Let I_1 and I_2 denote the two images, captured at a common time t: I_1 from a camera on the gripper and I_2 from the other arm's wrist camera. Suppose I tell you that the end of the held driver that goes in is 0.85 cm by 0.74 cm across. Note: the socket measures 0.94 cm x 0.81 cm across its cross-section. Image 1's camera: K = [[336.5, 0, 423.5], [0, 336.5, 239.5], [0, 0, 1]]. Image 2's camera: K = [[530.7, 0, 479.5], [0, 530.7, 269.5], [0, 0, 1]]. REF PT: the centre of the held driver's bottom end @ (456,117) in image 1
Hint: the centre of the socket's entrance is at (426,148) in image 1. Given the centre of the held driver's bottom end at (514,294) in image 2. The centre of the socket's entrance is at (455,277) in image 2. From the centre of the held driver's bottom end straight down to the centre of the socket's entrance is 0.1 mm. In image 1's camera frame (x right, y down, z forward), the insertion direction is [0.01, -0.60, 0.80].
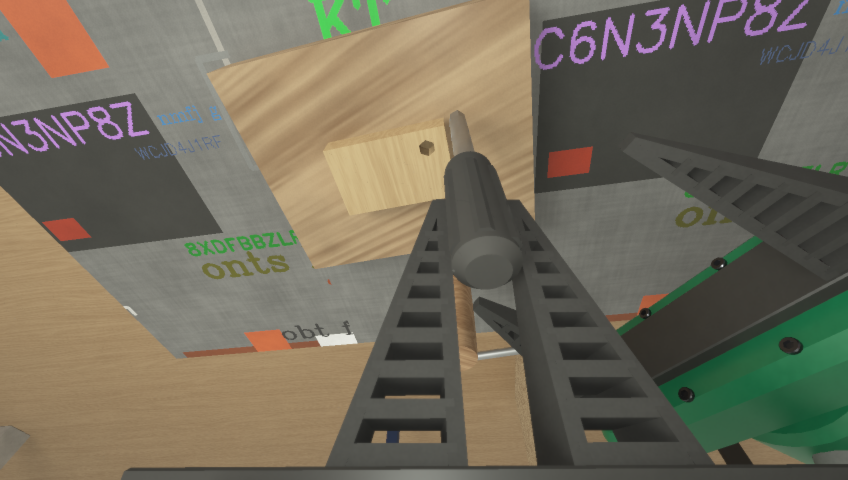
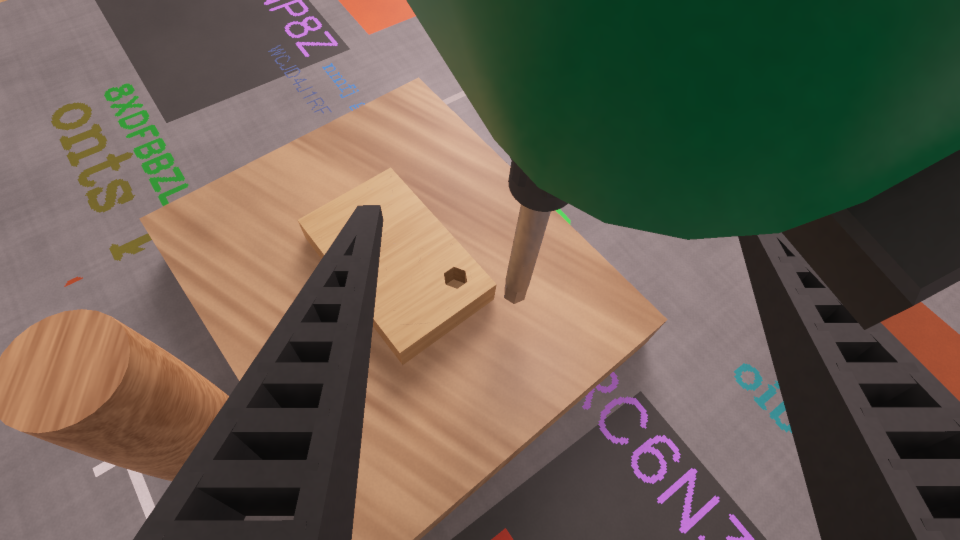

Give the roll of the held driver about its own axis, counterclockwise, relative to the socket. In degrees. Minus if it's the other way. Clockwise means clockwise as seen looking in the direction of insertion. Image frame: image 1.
-13
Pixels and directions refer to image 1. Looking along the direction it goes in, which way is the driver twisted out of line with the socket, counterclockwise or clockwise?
It's twisted 13° clockwise out of line.
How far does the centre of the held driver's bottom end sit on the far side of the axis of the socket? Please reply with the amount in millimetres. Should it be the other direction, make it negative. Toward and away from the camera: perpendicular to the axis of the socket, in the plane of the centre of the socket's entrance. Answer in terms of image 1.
-14.6
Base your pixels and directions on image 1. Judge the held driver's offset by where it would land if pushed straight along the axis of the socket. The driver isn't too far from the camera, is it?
No, it isn't.
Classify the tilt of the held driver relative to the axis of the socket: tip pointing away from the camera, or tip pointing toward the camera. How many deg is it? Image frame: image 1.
0 degrees
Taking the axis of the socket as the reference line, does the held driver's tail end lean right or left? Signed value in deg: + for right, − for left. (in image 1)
0
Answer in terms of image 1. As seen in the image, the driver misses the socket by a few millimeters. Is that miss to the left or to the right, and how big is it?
To the right, 17.0 mm
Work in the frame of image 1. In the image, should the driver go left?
Yes
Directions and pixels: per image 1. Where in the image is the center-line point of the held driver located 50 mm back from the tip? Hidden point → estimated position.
(465,157)
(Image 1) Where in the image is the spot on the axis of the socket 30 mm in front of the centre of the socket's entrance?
(426,172)
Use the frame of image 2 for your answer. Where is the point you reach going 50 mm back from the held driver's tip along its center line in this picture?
(533,216)
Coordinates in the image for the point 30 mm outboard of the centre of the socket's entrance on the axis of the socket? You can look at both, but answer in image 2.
(456,233)
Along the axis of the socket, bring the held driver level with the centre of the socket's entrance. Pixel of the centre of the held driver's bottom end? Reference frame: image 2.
(514,294)
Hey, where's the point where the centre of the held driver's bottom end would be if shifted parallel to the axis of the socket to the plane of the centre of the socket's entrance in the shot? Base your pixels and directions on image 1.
(456,117)
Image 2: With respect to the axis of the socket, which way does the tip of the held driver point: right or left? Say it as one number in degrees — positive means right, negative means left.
0
